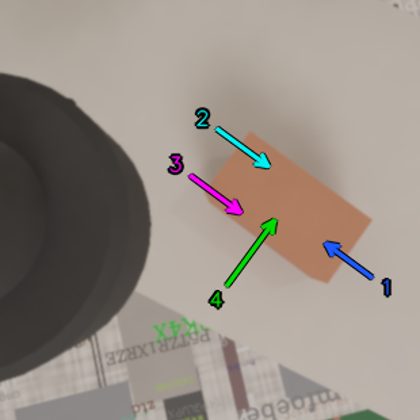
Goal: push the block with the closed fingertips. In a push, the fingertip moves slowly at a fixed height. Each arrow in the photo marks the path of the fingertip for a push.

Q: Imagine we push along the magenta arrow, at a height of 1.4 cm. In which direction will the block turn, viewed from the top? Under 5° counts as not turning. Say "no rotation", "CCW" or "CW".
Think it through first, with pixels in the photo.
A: The push goes from [191, 176] to [239, 212].
In the photo, it goes mostly right.
The center of mass is at [282, 210].
The push's line passes below the center of mass.
Pushing right, below the center of mass, turns it counterclockwise.
Answer: CCW
